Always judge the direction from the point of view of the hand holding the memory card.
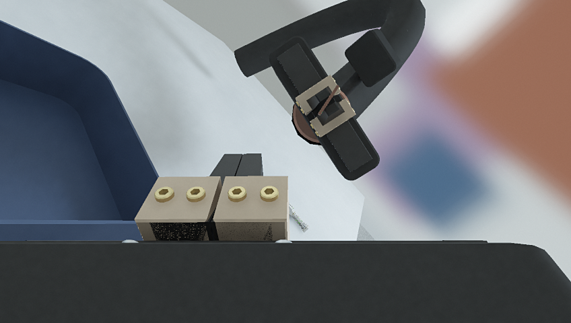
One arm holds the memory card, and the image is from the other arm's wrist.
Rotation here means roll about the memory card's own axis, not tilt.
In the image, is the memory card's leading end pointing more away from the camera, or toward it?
toward

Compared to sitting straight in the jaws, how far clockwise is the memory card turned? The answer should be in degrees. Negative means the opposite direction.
+23
